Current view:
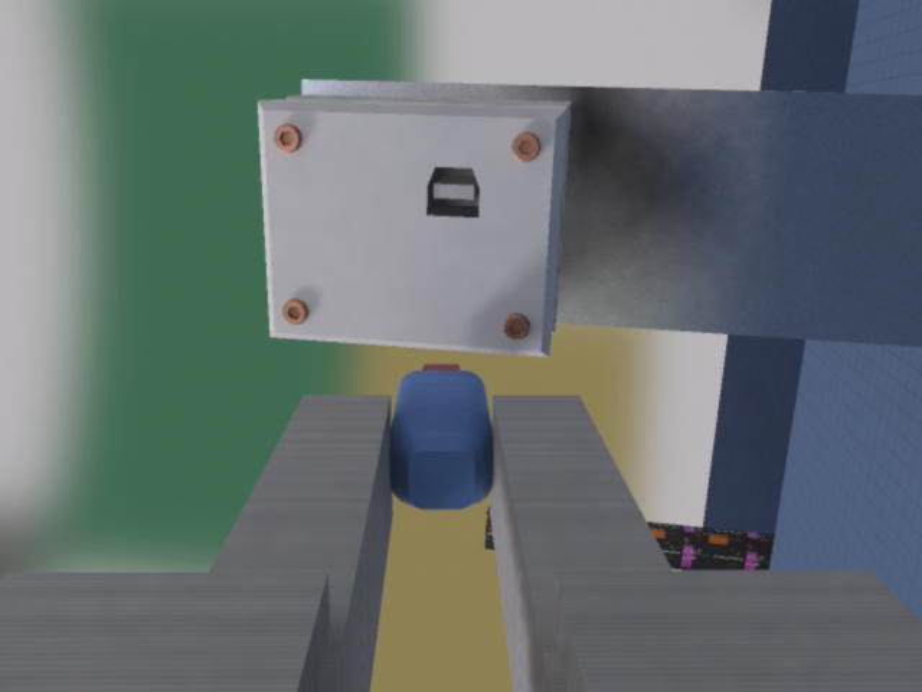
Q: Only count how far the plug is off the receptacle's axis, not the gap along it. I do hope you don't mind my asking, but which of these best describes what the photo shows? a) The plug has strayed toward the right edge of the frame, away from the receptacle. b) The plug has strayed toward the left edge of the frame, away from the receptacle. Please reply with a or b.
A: b

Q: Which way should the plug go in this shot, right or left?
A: It should go right.

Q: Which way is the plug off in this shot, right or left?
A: It's off to the left.

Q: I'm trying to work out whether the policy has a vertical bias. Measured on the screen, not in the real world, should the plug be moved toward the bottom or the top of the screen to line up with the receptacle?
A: Top

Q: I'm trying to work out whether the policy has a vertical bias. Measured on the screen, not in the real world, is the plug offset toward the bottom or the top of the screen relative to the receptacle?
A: Bottom

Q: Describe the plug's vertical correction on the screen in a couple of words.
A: Move it up

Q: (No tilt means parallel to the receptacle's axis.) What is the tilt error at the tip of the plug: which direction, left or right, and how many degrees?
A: Left, 9°

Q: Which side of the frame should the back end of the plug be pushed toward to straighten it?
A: Left

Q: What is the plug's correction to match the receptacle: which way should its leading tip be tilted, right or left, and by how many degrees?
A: Right, 9 degrees

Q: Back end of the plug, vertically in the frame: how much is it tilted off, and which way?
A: 4°, up

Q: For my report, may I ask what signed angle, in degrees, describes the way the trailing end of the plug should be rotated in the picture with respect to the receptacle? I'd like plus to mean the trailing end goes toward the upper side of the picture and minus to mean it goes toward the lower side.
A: -4°

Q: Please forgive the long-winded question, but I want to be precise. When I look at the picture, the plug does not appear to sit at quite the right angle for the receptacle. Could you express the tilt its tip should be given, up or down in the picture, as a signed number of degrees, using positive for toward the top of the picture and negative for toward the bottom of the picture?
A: +4°
